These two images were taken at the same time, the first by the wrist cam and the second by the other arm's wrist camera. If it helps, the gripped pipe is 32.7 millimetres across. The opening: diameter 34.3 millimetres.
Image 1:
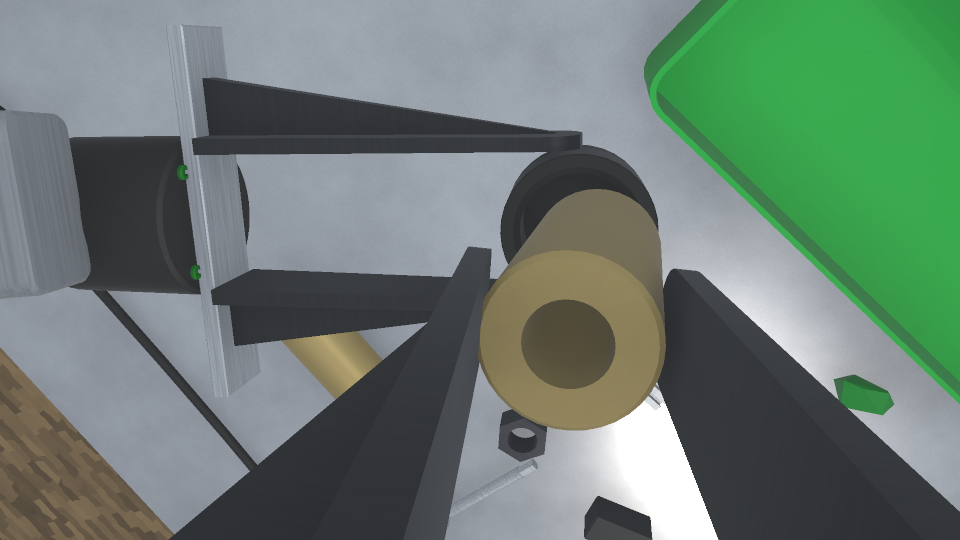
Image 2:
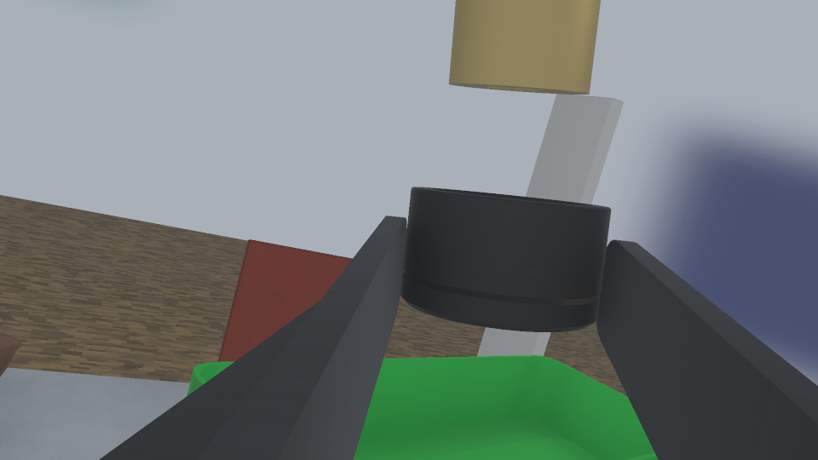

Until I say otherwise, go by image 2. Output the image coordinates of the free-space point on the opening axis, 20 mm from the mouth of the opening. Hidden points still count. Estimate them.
x=519, y=109
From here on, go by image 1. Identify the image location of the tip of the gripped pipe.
x=596, y=251
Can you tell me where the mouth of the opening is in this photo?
x=578, y=232
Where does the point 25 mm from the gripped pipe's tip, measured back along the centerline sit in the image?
x=589, y=275
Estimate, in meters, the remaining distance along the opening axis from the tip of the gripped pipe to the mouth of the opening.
0.0252 m
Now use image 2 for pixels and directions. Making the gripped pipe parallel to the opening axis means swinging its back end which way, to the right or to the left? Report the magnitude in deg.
1 degree right
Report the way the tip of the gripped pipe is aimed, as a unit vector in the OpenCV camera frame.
[-0.07, 0.98, 0.18]
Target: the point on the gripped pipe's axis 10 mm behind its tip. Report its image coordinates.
x=522, y=45
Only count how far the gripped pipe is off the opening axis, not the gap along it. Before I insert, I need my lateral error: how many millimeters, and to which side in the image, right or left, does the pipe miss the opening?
0.8 mm, left
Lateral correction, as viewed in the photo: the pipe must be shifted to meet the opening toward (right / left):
Right
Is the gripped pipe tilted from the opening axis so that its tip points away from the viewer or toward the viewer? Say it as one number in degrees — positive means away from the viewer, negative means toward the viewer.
6
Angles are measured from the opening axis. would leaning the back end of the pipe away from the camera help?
yes
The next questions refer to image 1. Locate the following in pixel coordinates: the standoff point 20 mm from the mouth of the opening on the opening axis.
x=579, y=248
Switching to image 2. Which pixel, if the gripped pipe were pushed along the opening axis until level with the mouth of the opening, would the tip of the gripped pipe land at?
x=505, y=196
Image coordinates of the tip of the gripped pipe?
x=518, y=89
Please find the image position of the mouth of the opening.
x=509, y=196
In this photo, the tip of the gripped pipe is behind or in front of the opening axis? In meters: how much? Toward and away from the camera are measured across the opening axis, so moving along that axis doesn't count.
0.0044 m behind
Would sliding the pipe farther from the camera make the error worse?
Yes
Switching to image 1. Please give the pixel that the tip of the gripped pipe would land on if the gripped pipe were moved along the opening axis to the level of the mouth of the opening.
x=594, y=231
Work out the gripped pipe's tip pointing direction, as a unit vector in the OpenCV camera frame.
[0.21, -0.24, 0.95]
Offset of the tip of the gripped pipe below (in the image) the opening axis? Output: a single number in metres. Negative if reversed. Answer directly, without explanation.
-0.0006
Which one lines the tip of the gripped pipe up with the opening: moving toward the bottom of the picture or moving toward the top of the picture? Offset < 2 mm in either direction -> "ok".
ok
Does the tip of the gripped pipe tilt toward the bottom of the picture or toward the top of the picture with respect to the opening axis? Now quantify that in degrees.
1 degree down
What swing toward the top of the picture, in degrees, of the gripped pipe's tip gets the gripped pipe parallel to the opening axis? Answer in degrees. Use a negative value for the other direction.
1
